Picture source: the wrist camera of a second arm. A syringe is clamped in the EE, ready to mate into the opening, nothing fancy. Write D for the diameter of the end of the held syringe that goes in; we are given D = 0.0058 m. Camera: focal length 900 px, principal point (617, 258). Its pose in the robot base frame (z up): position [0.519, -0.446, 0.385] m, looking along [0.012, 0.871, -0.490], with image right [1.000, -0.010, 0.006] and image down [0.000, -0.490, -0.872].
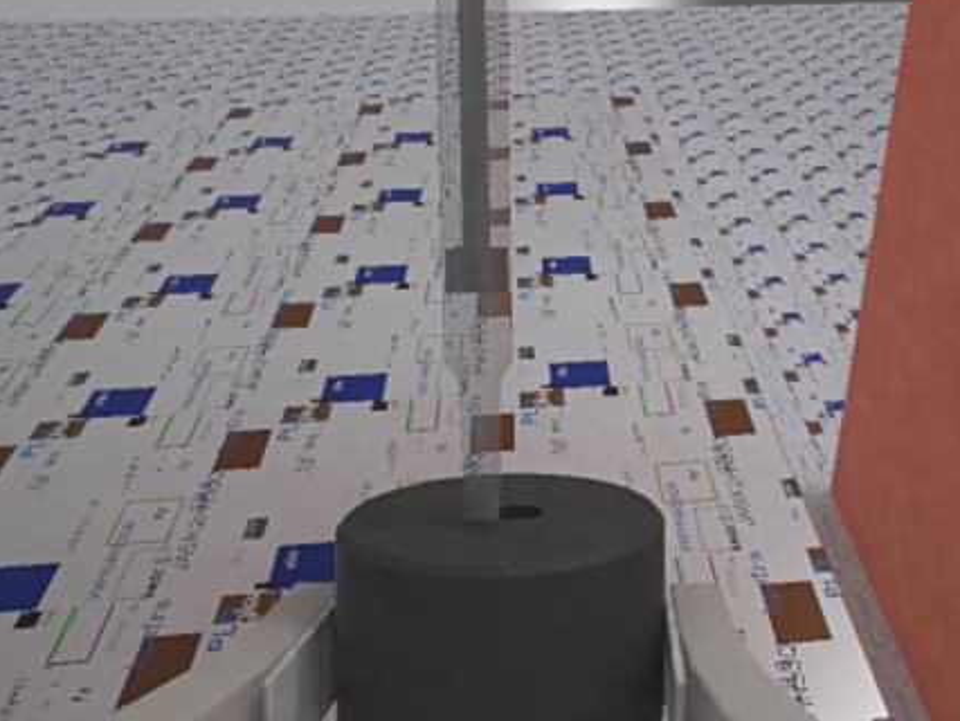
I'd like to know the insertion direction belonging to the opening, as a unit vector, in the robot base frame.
[0.00, -0.48, -0.88]
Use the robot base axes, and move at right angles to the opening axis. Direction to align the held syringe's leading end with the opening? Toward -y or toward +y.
+y
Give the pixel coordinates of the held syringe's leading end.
(482, 516)
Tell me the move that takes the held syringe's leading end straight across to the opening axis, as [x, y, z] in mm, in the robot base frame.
[4.4, 3.8, -2.1]
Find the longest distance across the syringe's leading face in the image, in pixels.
35
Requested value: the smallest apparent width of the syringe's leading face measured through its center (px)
10
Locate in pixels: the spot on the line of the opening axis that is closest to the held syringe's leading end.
(517, 507)
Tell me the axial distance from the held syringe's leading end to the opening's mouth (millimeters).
1
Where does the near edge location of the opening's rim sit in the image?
(518, 520)
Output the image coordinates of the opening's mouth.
(517, 512)
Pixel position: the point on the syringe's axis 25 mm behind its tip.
(478, 331)
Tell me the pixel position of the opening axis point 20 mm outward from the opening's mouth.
(517, 369)
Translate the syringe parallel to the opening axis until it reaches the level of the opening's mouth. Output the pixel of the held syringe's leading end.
(482, 521)
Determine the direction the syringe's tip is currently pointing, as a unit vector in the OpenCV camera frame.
[0.02, 1.00, 0.01]
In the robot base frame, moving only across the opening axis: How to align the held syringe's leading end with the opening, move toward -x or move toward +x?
+x
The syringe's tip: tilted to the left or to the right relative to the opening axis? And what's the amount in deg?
1° right
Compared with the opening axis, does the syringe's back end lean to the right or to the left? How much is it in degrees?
1° left
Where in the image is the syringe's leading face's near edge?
(481, 521)
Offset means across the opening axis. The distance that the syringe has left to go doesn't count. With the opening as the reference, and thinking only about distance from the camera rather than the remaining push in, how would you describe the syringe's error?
Closer to the camera than the target
